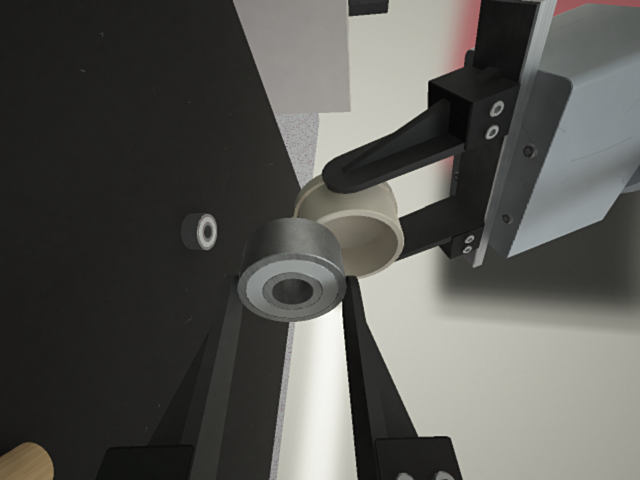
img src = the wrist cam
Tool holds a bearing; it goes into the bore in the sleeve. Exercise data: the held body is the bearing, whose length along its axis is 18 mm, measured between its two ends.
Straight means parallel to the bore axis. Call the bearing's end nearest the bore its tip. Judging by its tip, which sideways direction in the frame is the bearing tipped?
Left
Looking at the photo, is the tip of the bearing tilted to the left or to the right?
To the left.
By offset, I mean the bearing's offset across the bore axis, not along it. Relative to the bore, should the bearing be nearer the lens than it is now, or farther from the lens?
Farther
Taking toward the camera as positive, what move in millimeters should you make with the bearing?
-2.1 mm
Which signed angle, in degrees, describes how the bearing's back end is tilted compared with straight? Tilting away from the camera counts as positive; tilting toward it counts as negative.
-5.5°
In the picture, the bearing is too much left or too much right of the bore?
Too much left
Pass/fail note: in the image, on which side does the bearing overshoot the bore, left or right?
Left
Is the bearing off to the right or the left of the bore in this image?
The left
